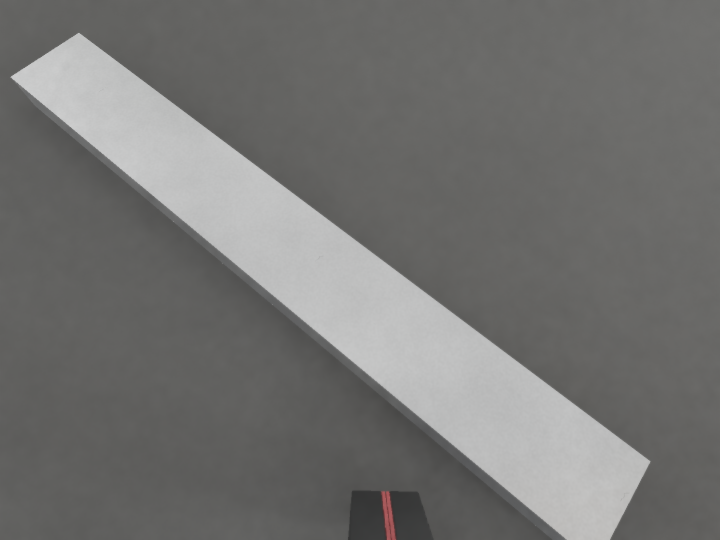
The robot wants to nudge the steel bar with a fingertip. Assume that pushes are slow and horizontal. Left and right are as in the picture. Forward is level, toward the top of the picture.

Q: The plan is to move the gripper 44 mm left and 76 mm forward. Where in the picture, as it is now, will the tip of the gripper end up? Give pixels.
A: [241, 249]

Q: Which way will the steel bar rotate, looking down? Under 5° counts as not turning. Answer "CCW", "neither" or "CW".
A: neither

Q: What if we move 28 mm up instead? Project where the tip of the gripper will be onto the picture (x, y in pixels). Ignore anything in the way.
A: [394, 532]
